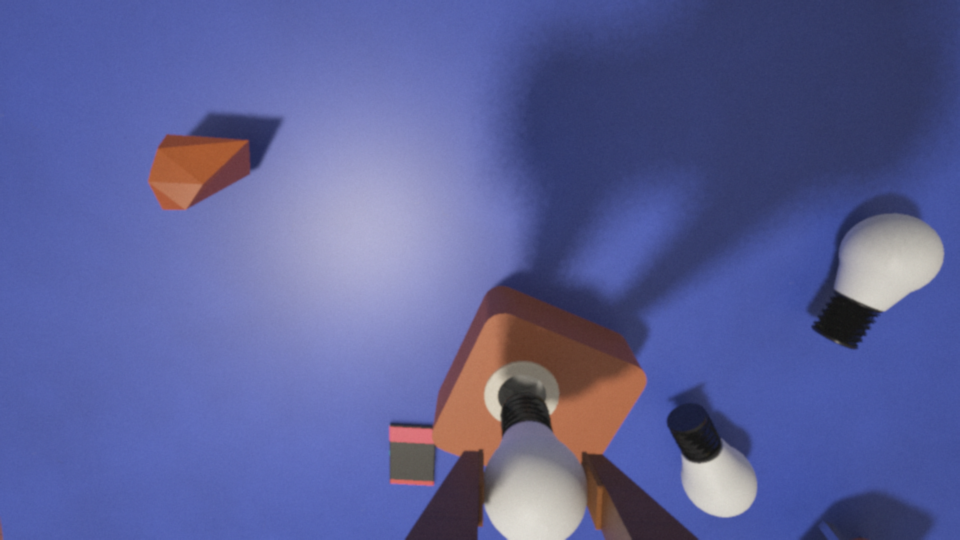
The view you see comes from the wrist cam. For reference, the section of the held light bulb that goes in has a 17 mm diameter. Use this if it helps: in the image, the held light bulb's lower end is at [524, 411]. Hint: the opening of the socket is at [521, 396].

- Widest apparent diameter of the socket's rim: 49 px
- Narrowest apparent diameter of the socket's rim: 42 px
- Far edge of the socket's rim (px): [524, 416]
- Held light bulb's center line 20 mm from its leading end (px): [529, 450]
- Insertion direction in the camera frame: [0.01, -0.33, 0.94]
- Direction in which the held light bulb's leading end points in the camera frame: [0.01, -0.33, 0.94]
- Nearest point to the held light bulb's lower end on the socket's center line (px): [524, 415]
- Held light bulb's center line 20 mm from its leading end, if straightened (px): [529, 450]
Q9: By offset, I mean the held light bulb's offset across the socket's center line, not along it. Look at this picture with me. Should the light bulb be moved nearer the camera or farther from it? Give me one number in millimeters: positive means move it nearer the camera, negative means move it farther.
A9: -1.2 mm
